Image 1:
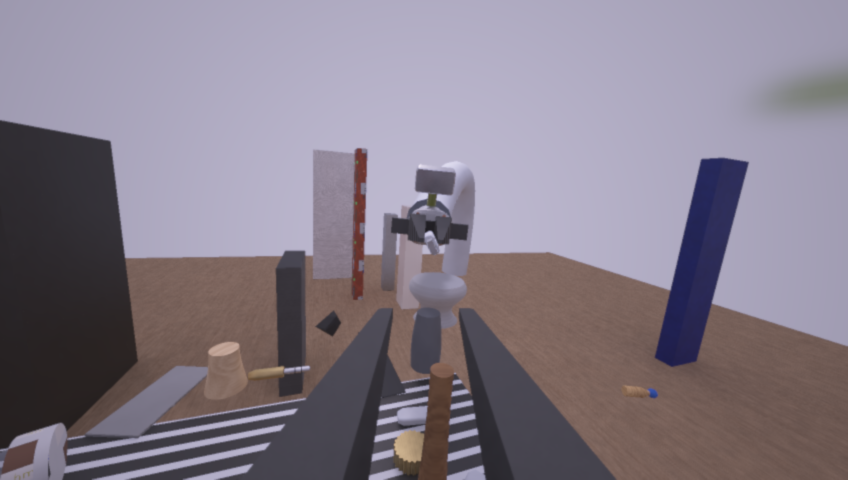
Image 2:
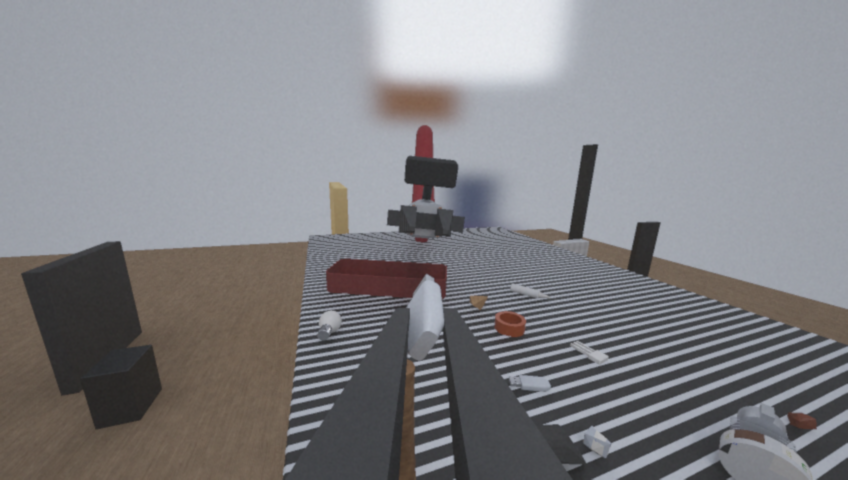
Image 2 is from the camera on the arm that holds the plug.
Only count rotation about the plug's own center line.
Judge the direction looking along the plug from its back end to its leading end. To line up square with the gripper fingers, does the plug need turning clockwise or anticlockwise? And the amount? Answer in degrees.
32 deg anticlockwise
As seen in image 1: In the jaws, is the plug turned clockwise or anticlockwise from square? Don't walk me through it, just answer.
Anticlockwise
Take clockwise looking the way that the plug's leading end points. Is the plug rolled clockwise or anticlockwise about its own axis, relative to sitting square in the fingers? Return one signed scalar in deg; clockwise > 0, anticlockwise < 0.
32
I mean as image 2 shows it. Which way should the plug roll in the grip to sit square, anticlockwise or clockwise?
Anticlockwise
